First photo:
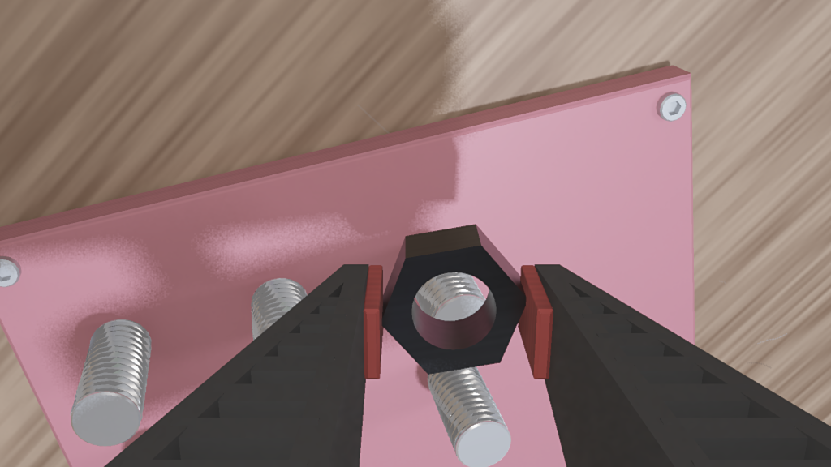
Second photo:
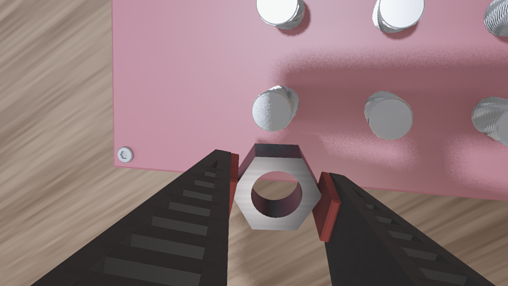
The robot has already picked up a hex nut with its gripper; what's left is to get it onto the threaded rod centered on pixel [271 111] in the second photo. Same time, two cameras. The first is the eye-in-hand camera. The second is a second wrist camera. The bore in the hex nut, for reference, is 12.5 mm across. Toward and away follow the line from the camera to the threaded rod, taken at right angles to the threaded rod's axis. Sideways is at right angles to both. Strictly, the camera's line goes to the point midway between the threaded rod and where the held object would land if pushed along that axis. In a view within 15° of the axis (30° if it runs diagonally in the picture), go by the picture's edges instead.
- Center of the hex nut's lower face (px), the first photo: [450, 285]
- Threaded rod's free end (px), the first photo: [463, 323]
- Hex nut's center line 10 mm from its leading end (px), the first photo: [453, 311]
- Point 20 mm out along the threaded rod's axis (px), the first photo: [497, 387]
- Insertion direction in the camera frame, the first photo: [-0.21, -0.41, 0.89]
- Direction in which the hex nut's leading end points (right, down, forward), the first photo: [0.00, -0.32, 0.95]
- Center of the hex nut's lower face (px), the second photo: [274, 178]
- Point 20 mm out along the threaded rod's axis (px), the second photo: [260, 121]
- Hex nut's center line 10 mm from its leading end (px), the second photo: [276, 194]
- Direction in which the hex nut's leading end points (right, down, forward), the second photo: [0.00, -0.32, 0.95]
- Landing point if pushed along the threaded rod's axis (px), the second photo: [279, 167]
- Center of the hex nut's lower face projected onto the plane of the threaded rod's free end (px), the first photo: [432, 252]
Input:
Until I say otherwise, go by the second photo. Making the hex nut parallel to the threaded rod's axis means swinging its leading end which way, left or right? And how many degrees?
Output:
10° right
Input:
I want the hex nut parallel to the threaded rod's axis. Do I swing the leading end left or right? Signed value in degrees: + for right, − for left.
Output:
10
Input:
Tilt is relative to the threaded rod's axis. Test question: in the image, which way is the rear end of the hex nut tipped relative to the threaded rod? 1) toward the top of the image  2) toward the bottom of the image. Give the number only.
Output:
2
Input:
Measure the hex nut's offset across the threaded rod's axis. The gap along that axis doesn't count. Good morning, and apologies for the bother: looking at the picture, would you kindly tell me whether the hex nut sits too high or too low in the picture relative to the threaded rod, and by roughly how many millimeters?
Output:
Too low, by 16.1 mm
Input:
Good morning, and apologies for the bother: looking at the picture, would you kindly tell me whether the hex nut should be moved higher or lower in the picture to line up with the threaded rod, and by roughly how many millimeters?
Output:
Higher, by 16.1 mm
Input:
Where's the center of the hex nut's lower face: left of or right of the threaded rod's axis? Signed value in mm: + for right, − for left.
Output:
2.6
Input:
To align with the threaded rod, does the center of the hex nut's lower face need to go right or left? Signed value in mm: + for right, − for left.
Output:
-2.6
